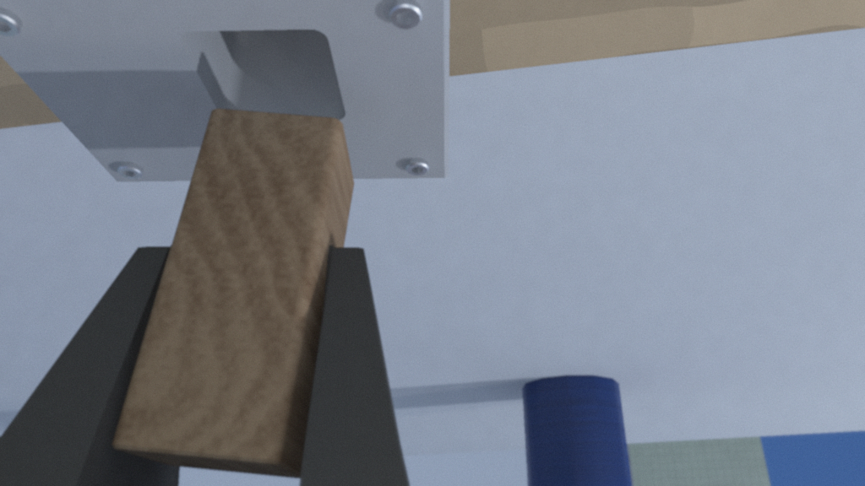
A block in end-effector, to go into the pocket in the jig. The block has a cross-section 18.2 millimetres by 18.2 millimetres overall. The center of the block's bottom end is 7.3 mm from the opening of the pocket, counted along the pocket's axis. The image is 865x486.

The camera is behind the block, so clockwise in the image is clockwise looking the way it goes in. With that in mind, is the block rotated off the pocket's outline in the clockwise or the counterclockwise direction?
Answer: It's rotated off in the clockwise direction.
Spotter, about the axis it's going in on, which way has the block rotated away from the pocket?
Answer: Clockwise
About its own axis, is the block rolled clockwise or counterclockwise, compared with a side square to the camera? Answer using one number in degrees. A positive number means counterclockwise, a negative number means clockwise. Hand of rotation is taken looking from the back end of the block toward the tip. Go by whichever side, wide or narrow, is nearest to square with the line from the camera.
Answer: 18
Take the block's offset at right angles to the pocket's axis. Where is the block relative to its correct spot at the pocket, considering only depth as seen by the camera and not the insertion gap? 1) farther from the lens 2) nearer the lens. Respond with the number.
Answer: 1
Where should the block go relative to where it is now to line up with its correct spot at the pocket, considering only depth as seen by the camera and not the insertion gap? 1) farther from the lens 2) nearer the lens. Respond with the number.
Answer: 2
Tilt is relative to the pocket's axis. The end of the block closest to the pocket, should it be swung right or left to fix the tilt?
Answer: It should be swung left.
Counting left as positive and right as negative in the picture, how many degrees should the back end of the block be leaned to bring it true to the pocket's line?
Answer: -5°
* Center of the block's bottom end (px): x=288, y=149
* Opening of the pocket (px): x=269, y=80
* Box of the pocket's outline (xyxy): [175, 29, 347, 122]
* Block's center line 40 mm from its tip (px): x=226, y=426
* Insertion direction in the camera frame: [0.00, -0.90, 0.43]
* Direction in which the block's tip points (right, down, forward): [0.09, -0.90, 0.43]
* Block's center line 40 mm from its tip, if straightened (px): x=256, y=427
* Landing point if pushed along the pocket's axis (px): x=293, y=109
